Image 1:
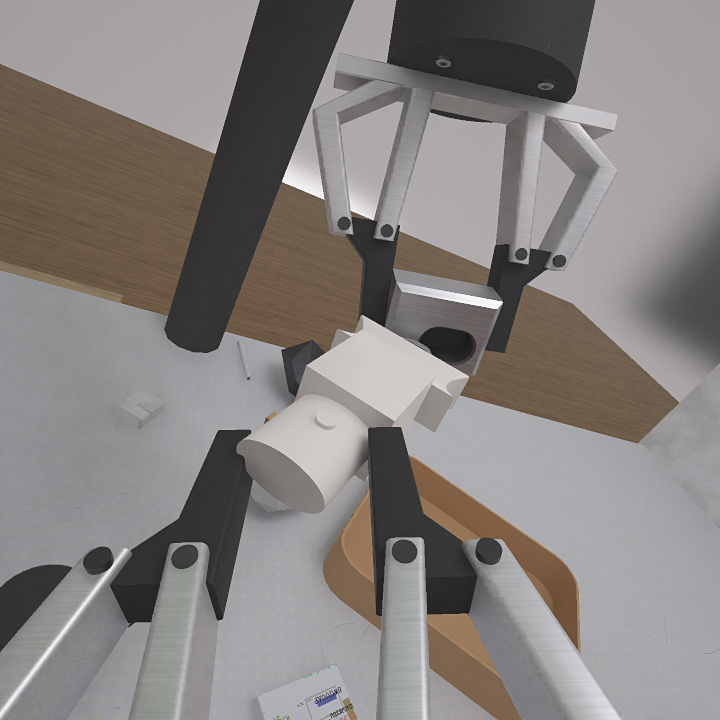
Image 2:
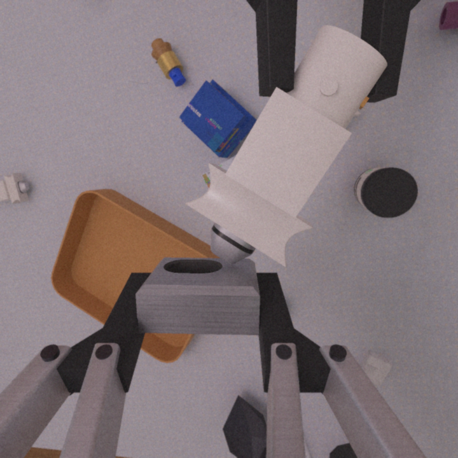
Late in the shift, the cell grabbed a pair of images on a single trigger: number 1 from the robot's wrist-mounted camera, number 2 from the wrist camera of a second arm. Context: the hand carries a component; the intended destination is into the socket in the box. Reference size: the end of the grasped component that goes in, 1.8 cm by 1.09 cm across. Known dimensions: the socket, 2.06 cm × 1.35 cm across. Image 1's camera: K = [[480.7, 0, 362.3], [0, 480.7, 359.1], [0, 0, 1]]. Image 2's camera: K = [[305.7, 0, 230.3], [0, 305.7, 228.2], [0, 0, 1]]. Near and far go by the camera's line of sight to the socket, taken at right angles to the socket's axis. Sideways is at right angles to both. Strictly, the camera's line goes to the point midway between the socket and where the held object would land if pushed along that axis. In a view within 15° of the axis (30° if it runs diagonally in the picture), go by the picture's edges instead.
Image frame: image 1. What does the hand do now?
Swing the component's back end 25° right and 18° away from the camera, pivoting on its tip. Turn it 8° counterclockwise, as seen from its back end. Move the component 10 mm right and 4 mm away from the camera. Then push it straight in.

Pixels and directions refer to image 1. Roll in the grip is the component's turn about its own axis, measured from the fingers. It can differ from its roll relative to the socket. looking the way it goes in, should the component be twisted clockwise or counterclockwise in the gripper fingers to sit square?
counterclockwise

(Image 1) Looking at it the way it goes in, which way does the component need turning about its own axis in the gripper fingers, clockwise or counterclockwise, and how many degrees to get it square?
21° counterclockwise

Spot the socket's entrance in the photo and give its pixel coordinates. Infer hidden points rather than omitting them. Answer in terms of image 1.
(446, 346)

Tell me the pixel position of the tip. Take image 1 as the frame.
(418, 350)

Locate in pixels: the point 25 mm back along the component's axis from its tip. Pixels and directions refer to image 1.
(389, 376)

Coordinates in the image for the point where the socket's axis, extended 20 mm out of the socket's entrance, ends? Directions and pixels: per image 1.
(458, 375)

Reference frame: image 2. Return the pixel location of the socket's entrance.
(193, 266)

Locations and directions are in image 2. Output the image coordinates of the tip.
(222, 256)

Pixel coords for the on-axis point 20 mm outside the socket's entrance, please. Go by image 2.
(192, 213)

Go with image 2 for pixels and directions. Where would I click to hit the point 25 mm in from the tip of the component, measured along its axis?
(257, 200)

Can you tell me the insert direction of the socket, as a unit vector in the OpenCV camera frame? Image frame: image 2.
[-0.01, 0.97, 0.23]

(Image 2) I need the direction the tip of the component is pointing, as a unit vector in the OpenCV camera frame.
[-0.51, 0.83, 0.22]

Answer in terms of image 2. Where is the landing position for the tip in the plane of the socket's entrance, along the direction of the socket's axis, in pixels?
(222, 264)

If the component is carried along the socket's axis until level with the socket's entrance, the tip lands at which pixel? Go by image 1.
(416, 346)
